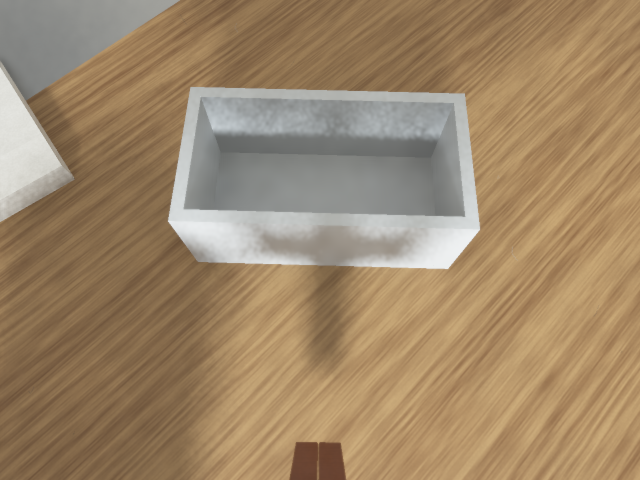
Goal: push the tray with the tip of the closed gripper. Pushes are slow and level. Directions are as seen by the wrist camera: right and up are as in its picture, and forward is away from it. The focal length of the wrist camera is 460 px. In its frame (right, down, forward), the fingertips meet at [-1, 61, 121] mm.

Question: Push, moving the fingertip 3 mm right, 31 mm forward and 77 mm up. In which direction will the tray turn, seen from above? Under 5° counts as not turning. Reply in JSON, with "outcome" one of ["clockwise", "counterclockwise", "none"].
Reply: {"outcome": "none"}

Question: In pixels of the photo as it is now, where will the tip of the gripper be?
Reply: [328, 194]

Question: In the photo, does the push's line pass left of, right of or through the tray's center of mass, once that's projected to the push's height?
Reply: Through it
